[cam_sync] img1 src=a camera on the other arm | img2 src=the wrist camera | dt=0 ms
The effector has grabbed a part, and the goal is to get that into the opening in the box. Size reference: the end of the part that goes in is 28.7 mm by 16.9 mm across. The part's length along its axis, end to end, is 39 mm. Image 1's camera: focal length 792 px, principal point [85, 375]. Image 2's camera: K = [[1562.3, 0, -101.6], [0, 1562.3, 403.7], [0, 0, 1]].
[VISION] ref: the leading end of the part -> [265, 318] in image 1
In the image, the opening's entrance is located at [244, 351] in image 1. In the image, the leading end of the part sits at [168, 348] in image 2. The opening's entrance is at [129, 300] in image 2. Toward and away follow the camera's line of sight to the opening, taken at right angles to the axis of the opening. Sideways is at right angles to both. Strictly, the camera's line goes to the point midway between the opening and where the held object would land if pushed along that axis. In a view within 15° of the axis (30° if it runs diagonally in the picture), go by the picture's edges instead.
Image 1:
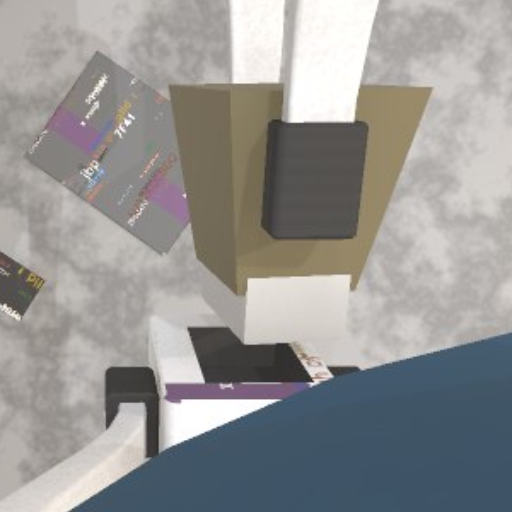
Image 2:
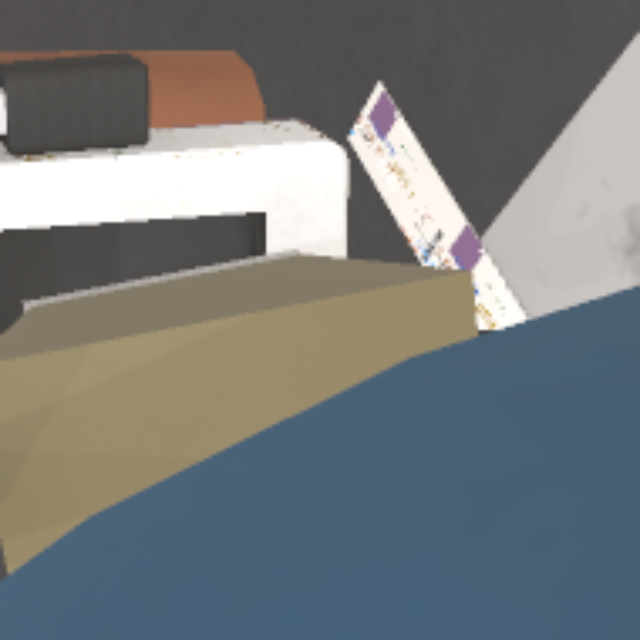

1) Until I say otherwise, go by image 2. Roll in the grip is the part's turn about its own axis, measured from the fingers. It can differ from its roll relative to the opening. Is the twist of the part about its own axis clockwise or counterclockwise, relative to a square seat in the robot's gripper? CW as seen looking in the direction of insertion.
counterclockwise
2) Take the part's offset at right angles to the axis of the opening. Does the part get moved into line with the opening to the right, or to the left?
left
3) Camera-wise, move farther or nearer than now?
Nearer
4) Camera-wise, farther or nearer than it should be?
Farther
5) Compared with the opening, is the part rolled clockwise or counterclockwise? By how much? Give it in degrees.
7° counterclockwise
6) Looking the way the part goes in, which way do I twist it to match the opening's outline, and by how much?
Clockwise, 7°
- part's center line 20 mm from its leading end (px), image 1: [273, 206]
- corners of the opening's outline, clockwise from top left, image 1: [186, 326], [276, 326], [314, 382], [205, 382]
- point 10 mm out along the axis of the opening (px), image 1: [247, 297]
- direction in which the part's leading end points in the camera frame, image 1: [0.01, 0.93, 0.36]
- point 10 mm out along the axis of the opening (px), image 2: [142, 326]
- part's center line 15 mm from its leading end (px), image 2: [191, 392]
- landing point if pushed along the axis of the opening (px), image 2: [161, 334]
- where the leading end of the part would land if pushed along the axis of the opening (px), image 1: [263, 345]
